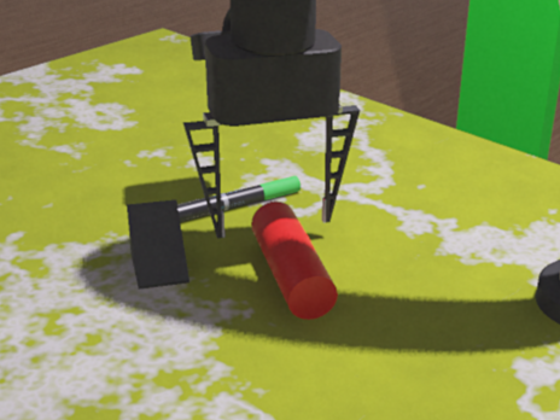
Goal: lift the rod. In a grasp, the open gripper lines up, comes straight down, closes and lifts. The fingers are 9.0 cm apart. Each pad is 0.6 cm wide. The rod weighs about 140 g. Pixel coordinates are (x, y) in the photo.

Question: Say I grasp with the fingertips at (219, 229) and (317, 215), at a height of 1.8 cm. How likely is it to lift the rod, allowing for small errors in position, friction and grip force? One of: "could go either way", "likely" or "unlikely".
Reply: unlikely
